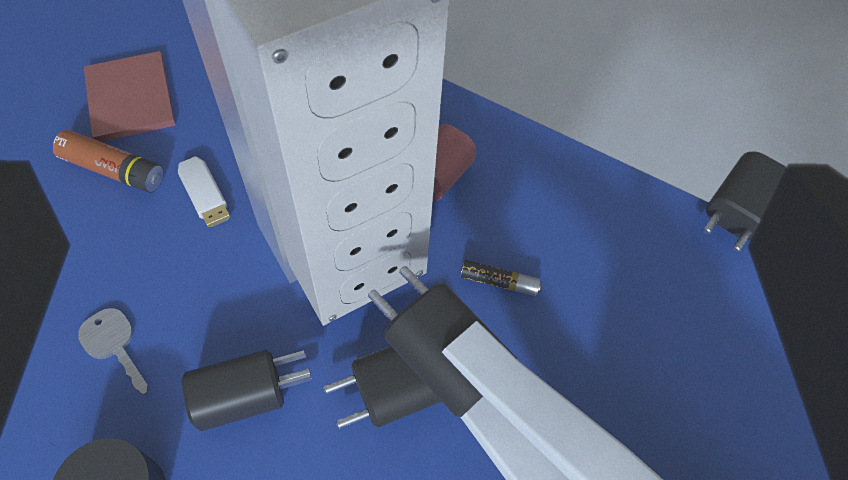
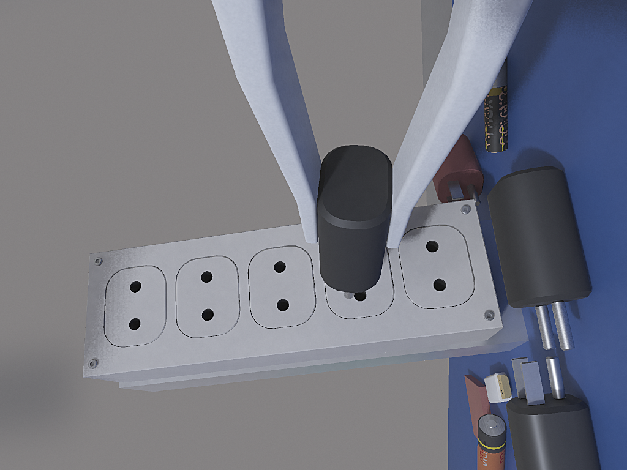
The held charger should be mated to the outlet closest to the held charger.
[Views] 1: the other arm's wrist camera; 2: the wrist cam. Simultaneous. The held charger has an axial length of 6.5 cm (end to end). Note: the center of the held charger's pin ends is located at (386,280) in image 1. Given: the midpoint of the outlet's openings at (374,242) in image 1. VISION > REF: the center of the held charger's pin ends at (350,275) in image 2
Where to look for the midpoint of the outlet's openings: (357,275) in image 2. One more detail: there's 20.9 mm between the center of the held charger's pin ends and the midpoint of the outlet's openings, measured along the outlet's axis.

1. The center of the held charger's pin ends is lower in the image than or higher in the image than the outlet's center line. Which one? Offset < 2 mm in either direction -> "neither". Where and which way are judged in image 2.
lower

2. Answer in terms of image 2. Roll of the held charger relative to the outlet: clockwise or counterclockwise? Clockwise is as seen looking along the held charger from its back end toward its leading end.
clockwise

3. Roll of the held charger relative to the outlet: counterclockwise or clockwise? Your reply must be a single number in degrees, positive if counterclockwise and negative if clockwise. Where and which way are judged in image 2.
-10

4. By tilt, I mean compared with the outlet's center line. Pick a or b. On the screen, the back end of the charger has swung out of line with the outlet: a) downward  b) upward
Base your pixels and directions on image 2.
b

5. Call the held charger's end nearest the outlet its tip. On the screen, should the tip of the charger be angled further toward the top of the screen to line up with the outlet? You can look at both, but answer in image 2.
Yes

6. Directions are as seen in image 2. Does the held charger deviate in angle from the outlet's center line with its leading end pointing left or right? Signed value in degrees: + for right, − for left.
-6

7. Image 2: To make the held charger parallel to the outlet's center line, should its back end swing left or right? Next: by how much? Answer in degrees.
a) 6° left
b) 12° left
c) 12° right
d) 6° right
a
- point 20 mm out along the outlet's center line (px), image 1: (395,276)
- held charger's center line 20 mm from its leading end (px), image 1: (417,313)
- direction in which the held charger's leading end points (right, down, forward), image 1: [-0.68, -0.70, 0.23]
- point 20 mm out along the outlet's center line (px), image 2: (355,264)
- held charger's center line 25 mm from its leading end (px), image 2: (351,244)
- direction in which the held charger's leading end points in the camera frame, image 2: [0.03, 0.55, 0.84]
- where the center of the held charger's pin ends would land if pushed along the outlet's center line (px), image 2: (353,286)
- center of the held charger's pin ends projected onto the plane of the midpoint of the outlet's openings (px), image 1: (364,243)

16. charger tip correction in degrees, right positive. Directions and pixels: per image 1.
11

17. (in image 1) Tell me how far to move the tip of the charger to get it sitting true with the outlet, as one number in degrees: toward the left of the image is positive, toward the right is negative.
-11°

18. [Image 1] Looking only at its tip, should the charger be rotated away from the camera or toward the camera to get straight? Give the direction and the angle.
Away from the camera, 10°

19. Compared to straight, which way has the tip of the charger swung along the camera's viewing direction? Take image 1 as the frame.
Toward the camera
